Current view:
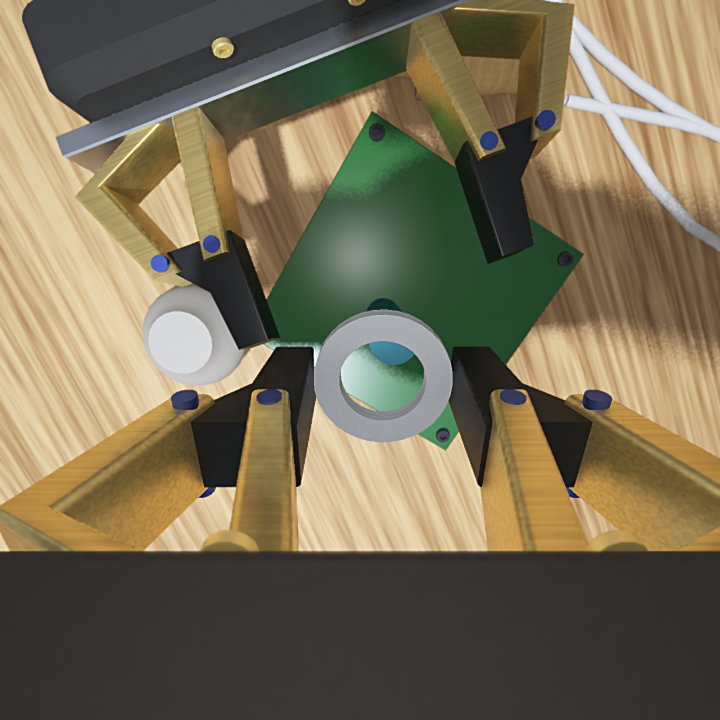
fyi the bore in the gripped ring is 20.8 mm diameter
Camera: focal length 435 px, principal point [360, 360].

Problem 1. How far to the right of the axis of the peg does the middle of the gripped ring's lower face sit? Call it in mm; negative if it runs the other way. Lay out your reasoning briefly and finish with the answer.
Leading end at [382, 374], peg at [393, 340]
Gap along the axis ≈ 9.7 mm
Pushed straight on, it lands at [380, 365]
Its miss has a component of 12.9 px left
Scale that way ≈ 3.7 px/mm
Offset = 12.9 / 3.7 = 3.5 mm
Final answer: -3.5
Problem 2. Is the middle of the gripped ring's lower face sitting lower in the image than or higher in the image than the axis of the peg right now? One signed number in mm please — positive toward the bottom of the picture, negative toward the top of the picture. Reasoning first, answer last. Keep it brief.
Leading end at [382, 374], peg at [393, 340]
Gap along the axis ≈ 9.7 mm
Pushed straight on, it lands at [380, 365]
Its miss has a component of 24.4 px toward the bottom of the picture
Scale that way ≈ 3.63 px/mm
Offset = 24.4 / 3.63 = 6.7 mm
Final answer: 6.7
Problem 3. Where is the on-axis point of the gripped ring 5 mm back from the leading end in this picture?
[382, 382]
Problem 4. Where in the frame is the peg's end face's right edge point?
[418, 340]
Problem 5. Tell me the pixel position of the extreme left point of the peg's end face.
[368, 340]
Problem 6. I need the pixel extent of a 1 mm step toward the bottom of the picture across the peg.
3.7
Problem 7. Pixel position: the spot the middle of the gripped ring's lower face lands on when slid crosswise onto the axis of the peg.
[396, 347]
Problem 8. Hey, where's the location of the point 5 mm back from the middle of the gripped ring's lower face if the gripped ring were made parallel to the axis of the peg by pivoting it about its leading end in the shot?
[383, 379]
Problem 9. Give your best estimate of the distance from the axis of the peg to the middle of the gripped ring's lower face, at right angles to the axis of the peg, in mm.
7.6
